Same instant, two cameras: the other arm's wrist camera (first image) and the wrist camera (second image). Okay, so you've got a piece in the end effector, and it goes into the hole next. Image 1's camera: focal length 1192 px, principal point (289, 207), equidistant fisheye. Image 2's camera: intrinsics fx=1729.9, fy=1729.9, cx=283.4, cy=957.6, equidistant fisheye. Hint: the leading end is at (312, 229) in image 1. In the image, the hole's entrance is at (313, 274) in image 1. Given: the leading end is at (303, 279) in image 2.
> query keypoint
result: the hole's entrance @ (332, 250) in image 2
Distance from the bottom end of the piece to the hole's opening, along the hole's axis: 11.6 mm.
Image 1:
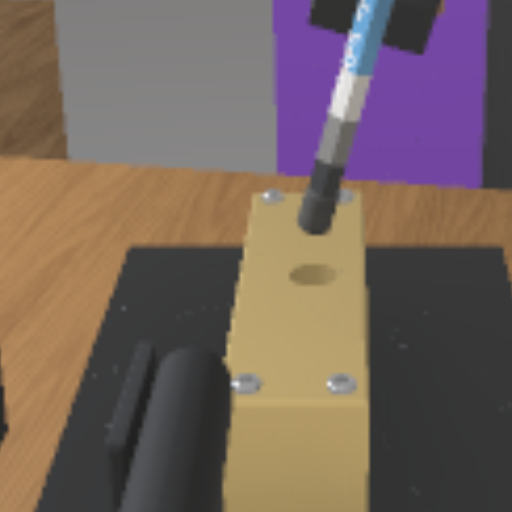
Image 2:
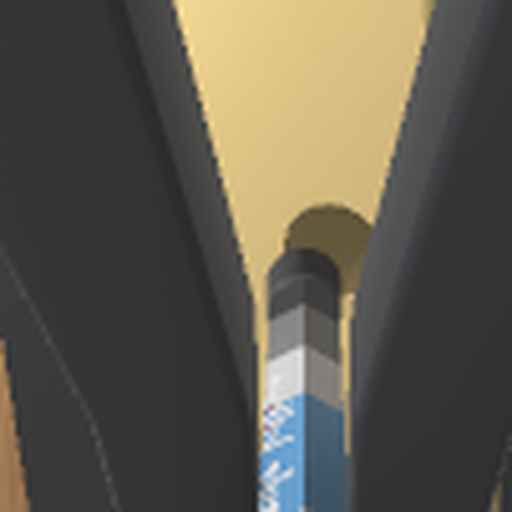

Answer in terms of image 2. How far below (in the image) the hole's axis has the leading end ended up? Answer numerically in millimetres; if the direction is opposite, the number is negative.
-0.7
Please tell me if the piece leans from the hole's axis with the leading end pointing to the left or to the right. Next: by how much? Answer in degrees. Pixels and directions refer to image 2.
left, 15.1 degrees
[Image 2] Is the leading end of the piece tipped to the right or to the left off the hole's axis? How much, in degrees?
left, 15.1 degrees
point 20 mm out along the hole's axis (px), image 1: (312, 197)
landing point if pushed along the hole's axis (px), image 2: (330, 244)
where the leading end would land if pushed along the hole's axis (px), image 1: (313, 273)
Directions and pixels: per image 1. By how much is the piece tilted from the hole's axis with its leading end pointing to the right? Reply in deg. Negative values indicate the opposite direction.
-15.1
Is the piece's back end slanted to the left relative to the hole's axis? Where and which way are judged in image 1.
no
